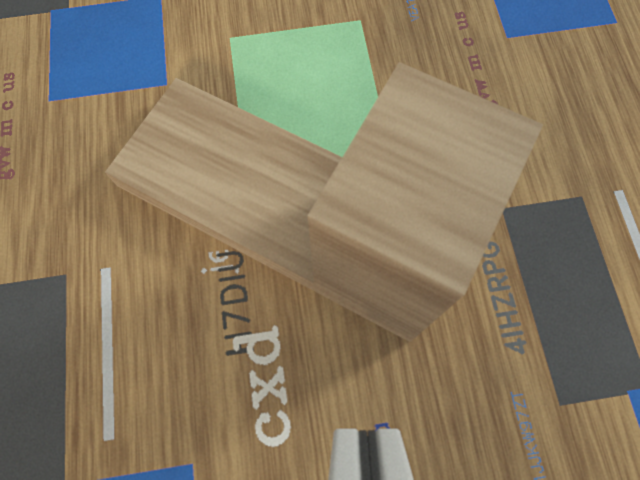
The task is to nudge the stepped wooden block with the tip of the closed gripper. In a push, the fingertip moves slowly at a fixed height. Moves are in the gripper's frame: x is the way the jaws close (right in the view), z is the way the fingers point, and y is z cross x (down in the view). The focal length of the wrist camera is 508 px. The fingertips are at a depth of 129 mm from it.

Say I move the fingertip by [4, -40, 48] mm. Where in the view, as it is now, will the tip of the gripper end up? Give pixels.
[373, 220]

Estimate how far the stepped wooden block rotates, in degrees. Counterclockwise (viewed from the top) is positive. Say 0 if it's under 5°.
16

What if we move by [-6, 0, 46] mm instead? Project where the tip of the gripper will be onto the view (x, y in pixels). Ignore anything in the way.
[337, 328]

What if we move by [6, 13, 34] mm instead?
[375, 385]
